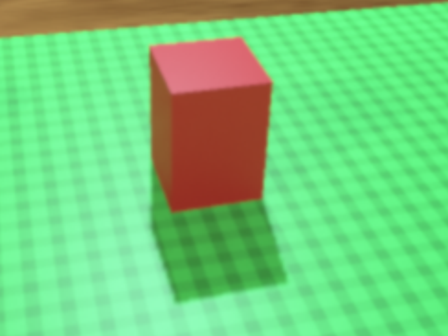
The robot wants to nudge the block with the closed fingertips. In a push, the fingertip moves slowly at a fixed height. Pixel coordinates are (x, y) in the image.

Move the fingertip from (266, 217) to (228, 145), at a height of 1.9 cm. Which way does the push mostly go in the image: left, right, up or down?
up

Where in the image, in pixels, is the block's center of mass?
(206, 123)

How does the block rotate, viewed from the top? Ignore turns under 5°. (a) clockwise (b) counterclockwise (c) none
b
